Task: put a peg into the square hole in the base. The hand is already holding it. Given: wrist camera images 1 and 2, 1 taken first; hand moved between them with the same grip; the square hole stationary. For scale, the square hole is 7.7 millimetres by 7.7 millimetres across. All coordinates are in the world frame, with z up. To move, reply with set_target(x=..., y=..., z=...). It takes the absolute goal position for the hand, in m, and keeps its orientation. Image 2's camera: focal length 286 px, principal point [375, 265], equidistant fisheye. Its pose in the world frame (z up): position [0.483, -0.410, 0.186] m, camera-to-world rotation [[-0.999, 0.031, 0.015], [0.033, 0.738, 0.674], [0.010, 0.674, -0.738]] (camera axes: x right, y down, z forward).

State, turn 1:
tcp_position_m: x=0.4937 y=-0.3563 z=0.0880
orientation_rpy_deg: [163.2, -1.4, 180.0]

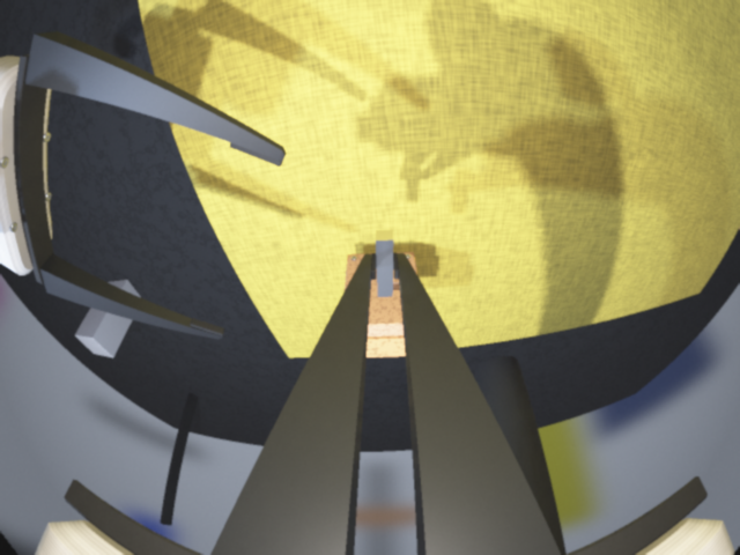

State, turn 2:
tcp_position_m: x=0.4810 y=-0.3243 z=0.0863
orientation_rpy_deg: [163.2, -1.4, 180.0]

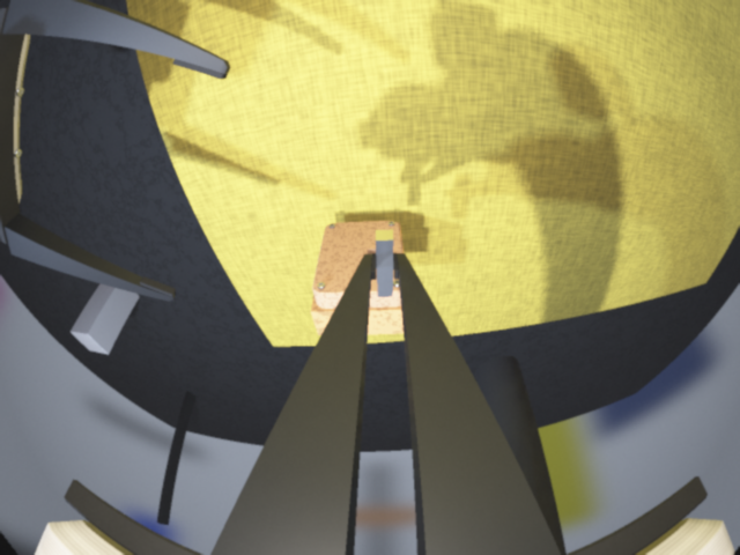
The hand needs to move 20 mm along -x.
set_target(x=0.4610, y=-0.3243, z=0.0863)
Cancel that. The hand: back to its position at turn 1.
set_target(x=0.4937, y=-0.3563, z=0.0880)
